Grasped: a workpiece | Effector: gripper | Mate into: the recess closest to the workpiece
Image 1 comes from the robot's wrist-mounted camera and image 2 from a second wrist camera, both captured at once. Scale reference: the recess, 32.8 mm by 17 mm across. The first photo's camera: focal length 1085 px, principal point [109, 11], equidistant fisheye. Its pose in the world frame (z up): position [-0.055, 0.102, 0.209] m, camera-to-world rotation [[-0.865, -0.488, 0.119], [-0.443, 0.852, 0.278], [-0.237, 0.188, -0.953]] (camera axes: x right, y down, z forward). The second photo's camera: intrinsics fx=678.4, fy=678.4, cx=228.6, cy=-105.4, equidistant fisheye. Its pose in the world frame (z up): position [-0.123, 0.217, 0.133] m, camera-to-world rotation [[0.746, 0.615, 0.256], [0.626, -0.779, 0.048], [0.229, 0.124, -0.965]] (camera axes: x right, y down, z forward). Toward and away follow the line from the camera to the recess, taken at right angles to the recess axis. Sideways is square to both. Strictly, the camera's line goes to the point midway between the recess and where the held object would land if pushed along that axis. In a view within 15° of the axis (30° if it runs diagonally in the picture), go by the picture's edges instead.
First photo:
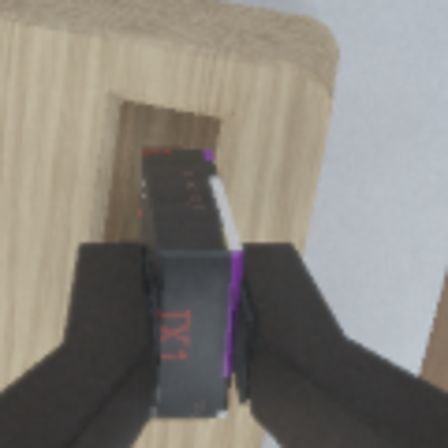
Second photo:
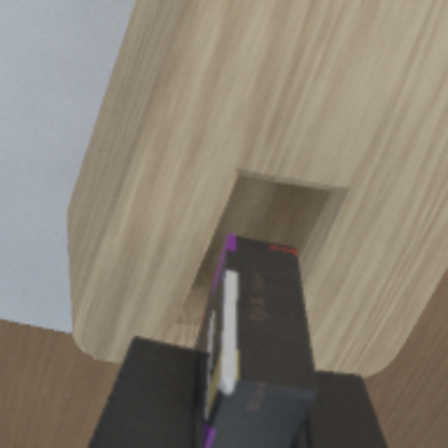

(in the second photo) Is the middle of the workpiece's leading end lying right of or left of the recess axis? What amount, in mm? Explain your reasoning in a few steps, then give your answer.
Leading end at [240, 306], recess at [254, 268]
Gap along the axis ≈ 9.4 mm
Pushed straight in, it lands at [226, 271]
Its miss has a component of 26.5 px left
Scale that way ≈ 5.98 px/mm
Offset = 26.5 / 5.98 = 4.4 mm
=> left, 4.4 mm

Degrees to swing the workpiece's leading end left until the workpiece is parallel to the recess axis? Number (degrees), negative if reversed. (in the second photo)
11

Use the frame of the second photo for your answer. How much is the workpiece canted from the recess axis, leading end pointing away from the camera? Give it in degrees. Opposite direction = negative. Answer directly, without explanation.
11

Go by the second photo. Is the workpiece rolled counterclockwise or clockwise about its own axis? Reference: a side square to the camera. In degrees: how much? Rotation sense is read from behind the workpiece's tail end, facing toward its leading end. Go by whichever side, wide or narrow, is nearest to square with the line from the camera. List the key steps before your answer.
Across its leading end, its midline runs from [212, 301] to [268, 311]
Square to the camera, that would run from [211, 306] to [269, 306]
So it's rolled about 14° clockwise
=> clockwise, 14°

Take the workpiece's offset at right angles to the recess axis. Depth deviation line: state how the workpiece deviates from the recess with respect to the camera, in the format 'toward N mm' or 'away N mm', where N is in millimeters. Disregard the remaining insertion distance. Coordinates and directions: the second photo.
toward 1.6 mm

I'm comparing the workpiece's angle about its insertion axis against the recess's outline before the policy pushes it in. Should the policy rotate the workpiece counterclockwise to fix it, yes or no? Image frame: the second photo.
No.

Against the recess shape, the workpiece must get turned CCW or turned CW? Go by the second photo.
CW
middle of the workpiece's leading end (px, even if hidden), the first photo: [172, 223]
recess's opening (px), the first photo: [155, 204]
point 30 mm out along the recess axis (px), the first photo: [113, 279]
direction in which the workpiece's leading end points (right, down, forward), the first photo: [-0.03, -0.26, 0.96]
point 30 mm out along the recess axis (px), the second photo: [312, 393]
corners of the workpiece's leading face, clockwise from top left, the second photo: [231, 236], [289, 248], [248, 367], [194, 357]
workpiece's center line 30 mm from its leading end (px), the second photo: [239, 438]
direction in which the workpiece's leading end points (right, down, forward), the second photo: [0.02, 0.00, 1.00]
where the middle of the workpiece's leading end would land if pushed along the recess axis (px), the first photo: [183, 202]
